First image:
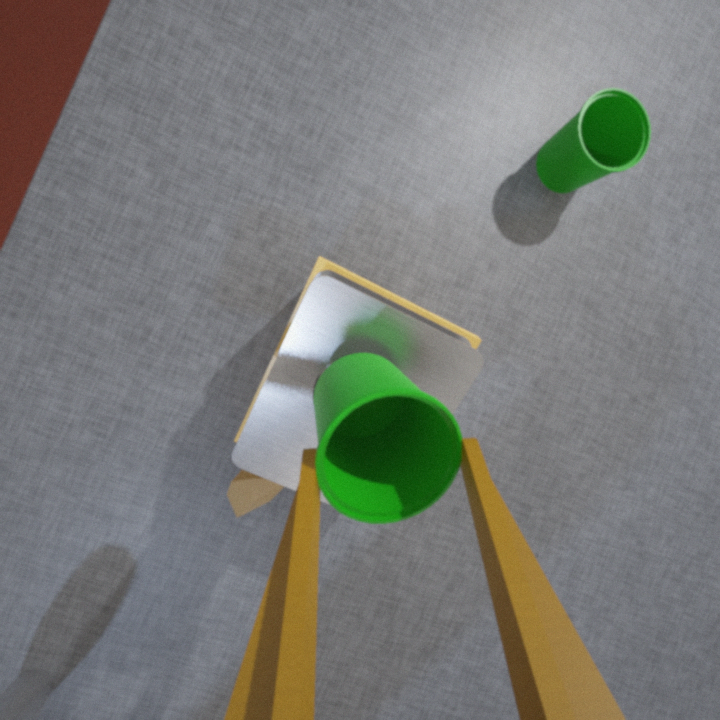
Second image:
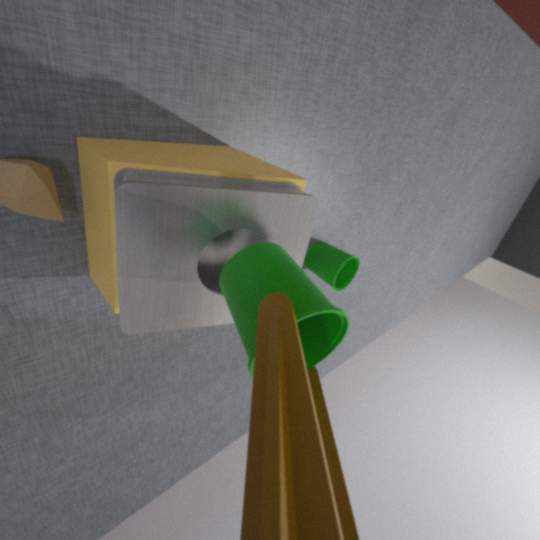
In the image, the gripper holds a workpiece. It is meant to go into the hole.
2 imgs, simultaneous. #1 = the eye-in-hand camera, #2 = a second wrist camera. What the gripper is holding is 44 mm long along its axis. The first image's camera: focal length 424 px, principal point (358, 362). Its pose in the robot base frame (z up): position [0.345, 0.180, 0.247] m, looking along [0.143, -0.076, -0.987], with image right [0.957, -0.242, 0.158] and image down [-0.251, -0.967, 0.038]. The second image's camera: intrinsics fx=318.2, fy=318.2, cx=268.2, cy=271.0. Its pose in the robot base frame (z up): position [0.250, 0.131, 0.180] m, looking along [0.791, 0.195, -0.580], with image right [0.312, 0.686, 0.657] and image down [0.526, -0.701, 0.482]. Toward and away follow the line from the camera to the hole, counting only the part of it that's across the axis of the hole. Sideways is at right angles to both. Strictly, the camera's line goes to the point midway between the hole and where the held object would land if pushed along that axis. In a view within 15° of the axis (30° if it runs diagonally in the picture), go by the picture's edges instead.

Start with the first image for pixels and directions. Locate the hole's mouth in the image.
(359, 397)

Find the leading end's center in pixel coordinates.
(360, 397)

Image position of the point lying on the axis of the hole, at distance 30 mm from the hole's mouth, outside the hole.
(360, 433)

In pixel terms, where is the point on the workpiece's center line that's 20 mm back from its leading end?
(372, 421)

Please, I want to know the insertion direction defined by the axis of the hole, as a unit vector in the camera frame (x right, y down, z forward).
[-0.01, -0.33, 0.94]

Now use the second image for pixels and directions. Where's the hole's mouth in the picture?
(235, 264)

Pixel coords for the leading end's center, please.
(255, 272)

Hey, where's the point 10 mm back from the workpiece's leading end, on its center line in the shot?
(264, 287)

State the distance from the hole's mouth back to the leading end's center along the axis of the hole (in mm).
12

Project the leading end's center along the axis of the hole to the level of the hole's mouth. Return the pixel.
(246, 259)

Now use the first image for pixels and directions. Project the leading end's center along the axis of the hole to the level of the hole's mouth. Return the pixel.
(359, 384)

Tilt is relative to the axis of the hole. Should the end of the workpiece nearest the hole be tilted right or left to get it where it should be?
right

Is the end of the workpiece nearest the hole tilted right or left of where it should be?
left

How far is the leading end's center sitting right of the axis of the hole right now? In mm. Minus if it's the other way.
0

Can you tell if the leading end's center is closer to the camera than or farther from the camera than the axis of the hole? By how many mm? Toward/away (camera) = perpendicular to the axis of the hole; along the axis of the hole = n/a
6 mm closer
